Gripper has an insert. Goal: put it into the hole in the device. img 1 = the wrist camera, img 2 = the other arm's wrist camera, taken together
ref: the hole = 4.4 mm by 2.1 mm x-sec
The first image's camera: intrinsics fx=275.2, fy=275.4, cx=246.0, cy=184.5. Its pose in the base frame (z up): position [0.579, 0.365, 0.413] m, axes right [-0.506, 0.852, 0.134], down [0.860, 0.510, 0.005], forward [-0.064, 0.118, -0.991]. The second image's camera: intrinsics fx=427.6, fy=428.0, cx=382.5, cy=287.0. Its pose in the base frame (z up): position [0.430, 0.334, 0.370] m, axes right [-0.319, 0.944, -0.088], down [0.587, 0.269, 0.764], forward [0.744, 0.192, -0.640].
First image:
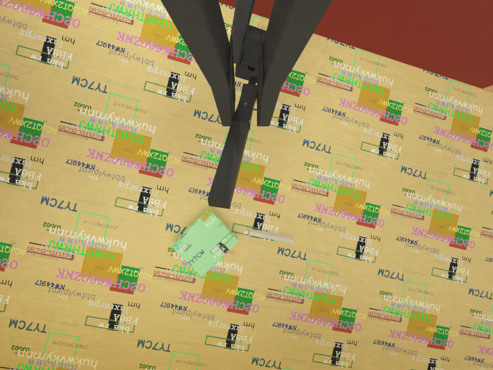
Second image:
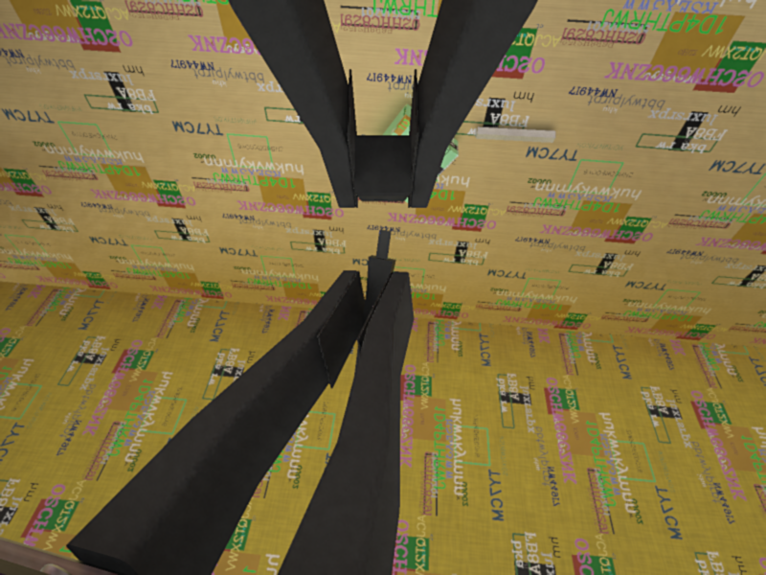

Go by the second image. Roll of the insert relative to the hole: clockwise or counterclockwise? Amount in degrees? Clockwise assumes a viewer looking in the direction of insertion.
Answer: Unclear from this view: probably between 12.0° counterclockwise and 45.0° counterclockwise. A closer look or another angle would help.
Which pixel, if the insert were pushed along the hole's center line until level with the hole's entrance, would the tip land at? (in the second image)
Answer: (385, 200)
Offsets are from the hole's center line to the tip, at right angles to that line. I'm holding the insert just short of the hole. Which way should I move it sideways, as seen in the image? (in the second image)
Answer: Left.
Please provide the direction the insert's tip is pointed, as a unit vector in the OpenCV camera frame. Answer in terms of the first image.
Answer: [0.17, -0.78, 0.60]
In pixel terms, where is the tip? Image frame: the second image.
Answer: (385, 230)
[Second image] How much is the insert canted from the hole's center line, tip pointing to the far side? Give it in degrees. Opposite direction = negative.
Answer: -7.9
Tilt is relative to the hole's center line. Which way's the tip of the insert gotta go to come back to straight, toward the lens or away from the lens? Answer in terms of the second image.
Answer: Away
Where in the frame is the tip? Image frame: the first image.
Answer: (253, 78)
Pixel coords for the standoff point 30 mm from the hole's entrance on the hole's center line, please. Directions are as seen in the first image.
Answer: (251, 97)
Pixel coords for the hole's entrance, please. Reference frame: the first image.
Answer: (251, 68)
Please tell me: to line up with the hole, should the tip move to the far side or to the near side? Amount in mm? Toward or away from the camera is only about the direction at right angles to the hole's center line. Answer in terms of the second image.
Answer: 0 mm
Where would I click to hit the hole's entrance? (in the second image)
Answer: (381, 200)
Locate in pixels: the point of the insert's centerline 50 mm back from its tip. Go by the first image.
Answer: (235, 144)
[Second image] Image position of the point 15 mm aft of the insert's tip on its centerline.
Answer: (379, 276)
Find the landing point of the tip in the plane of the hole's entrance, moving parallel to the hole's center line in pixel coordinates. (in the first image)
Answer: (253, 70)
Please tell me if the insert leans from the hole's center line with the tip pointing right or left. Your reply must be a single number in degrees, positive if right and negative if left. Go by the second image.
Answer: 7.5
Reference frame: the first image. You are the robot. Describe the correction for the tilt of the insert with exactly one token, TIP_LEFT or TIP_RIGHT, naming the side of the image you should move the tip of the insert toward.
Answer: TIP_LEFT
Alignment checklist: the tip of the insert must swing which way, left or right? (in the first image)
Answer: left
